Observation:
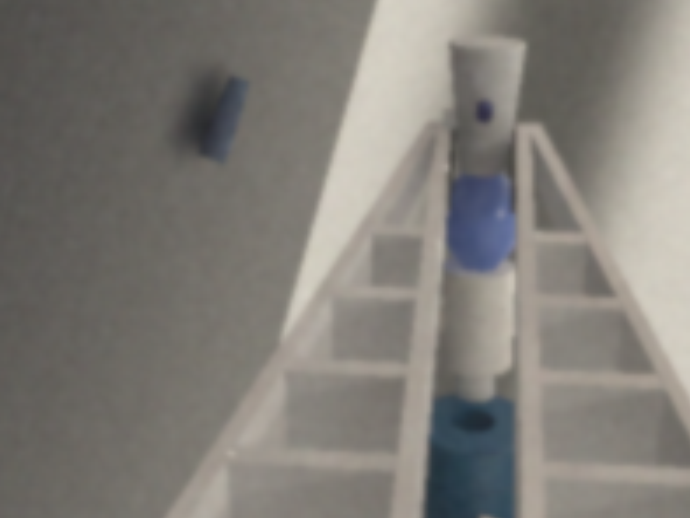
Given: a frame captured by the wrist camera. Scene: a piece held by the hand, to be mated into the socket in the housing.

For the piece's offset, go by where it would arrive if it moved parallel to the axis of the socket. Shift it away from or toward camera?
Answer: Toward
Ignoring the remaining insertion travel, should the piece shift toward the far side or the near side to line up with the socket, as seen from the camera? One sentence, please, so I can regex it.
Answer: It should shift toward the near side.
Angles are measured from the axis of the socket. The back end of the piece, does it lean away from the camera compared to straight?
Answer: Yes
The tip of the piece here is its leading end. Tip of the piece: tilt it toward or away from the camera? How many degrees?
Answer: Away, 3°
